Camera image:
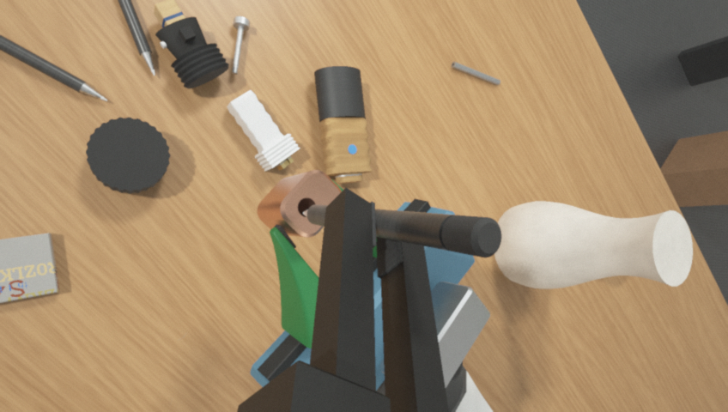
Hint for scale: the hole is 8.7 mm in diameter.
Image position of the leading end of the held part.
[303, 212]
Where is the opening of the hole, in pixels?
[307, 207]
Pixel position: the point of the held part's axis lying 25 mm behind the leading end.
[325, 215]
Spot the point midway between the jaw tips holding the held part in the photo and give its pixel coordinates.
[375, 218]
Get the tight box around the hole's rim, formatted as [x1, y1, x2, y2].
[297, 197, 316, 217]
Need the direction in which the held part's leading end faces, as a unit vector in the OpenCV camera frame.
[-0.45, -0.03, 0.89]
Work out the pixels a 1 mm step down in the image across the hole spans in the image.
2.3
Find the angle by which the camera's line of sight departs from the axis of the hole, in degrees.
21
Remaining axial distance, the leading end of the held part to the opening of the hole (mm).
3.9 mm
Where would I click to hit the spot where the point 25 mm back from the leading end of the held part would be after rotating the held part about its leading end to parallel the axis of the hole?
[327, 211]
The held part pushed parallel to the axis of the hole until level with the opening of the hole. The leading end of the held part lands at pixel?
[300, 213]
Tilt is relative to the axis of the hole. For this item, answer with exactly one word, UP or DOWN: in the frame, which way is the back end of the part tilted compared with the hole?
DOWN
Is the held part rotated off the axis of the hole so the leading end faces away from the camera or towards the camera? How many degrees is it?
2 degrees away
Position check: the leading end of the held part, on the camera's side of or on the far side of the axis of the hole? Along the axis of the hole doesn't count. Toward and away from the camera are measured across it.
Camera's side
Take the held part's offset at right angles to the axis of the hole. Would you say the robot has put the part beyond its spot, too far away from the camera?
No
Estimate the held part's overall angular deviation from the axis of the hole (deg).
4
